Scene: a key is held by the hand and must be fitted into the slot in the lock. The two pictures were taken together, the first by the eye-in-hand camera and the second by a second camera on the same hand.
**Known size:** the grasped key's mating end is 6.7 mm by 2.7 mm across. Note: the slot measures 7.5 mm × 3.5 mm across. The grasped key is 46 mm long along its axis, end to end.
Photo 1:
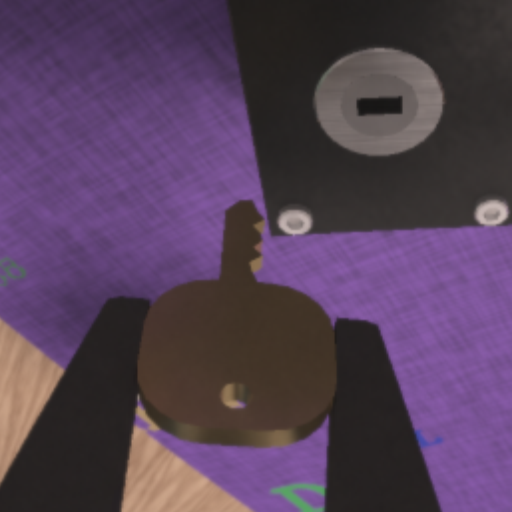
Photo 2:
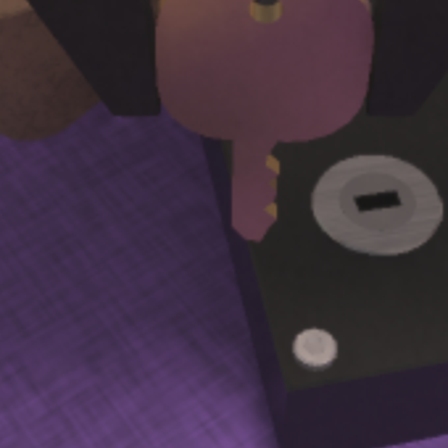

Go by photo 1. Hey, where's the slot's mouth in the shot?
(379, 105)
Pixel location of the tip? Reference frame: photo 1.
(246, 206)
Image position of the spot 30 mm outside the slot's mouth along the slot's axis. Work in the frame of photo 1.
(389, 234)
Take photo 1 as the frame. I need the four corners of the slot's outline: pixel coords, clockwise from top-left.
(356, 98), (402, 96), (402, 113), (357, 115)
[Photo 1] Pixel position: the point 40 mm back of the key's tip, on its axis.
(235, 400)
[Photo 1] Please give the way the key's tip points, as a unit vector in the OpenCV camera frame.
[0.01, -0.70, 0.72]
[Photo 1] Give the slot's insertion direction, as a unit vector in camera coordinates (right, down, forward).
[0.06, -0.75, 0.66]
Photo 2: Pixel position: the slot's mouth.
(377, 201)
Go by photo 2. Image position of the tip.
(253, 233)
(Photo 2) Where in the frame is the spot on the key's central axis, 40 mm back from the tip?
(266, 5)
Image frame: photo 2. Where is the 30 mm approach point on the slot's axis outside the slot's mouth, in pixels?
(396, 66)
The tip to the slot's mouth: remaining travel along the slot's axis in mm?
10.7 mm
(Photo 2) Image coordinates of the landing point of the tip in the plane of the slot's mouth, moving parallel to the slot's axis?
(254, 276)
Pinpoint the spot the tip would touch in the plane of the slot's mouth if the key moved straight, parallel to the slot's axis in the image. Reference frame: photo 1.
(251, 165)
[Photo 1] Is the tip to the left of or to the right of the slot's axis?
Left
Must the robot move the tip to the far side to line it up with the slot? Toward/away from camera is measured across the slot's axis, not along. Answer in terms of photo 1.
No
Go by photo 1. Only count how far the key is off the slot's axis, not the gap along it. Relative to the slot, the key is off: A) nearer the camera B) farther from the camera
B
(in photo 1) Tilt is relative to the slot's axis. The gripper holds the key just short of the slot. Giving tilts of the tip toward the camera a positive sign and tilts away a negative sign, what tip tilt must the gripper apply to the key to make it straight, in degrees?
+5°
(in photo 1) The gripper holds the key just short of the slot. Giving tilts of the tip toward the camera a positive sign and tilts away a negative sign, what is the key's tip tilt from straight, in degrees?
-5°
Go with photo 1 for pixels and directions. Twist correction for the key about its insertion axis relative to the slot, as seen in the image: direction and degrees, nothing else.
counterclockwise 12°
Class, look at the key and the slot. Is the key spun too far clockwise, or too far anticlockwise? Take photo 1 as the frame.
clockwise
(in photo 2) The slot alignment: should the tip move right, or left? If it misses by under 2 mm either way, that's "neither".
Right
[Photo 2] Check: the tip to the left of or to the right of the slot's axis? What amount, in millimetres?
Left, 18.7 mm
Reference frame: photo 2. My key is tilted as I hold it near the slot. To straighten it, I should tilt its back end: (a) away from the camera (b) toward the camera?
b
